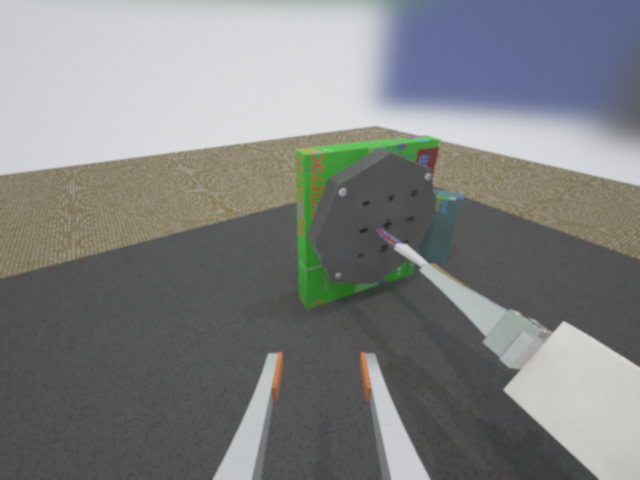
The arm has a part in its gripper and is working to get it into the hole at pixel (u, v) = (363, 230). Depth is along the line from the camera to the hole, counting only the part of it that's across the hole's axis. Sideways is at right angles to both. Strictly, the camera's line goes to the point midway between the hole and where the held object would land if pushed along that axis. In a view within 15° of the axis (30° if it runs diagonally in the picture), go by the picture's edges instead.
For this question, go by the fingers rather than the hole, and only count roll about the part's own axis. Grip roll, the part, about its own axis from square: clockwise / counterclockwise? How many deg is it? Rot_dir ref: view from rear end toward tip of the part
Hard to tell from this view: probably between 10° clockwise and 24° counterclockwise. I'd look again from closer, or from another side.
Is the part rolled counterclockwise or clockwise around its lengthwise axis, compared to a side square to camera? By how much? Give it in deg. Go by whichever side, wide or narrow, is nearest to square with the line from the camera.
Unclear from this view: probably between 5° clockwise and 29° counterclockwise. I'd look again from closer, or from another side.
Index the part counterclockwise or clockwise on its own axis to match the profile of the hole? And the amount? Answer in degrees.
Unclear from this view: probably between 9° counterclockwise and 43° counterclockwise. I'd look again from closer, or from another side.
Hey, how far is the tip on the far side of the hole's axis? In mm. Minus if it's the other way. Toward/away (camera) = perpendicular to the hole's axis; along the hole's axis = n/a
13
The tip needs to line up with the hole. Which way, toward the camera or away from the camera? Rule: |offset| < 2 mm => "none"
Toward
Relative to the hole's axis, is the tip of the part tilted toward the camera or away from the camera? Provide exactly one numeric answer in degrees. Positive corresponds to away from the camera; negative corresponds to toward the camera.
0
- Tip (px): [379, 231]
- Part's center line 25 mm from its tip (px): [396, 244]
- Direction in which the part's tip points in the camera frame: [-0.44, -0.47, 0.76]
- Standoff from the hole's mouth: 3 mm
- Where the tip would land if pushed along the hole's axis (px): [377, 229]
